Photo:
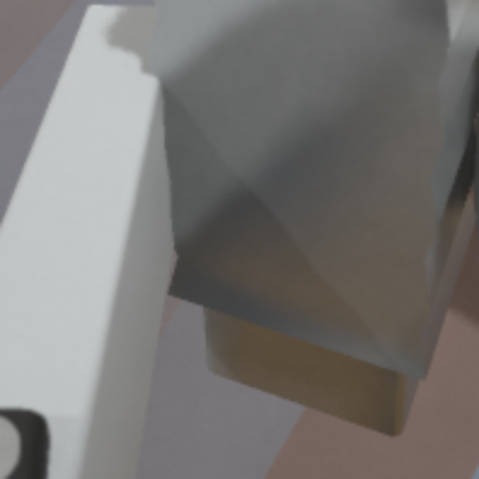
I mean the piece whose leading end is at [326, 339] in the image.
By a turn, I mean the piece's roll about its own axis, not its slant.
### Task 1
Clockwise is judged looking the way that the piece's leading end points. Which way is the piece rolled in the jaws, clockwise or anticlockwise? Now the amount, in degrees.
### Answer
18.9 degrees clockwise
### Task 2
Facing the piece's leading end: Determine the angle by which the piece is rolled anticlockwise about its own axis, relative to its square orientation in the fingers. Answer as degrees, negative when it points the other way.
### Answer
18.9
